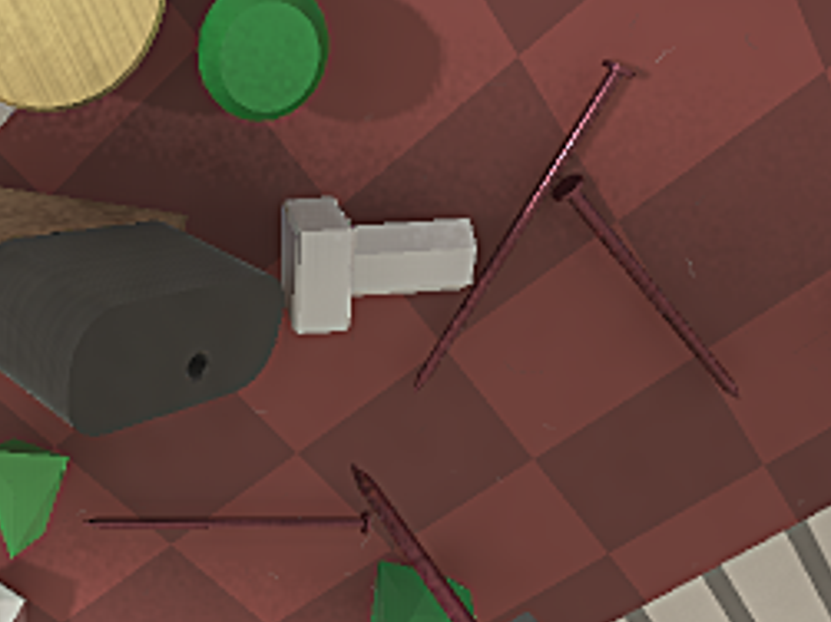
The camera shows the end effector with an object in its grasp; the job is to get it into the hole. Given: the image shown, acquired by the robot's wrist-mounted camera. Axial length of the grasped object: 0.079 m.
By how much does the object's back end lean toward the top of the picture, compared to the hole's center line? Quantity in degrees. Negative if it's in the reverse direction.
-19

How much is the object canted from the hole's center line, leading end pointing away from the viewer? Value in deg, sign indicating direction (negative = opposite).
9

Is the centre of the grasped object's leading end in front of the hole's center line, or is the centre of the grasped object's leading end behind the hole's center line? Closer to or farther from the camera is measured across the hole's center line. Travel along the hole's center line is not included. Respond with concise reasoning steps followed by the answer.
Leading end at (351,464), hole at (198,366)
Gap along the axis ≈ 35.5 mm
Pushed straight in, it lands at (213,378)
Its miss has a component of 18.4 px away from the viewer
Scale that way ≈ 2.94 px/mm
Offset = 18.4 / 2.94 = 6.3 mm
Final answer: Behind
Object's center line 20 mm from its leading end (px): (413,550)
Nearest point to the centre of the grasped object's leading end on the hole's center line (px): (340,454)
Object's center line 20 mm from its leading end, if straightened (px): (447,524)
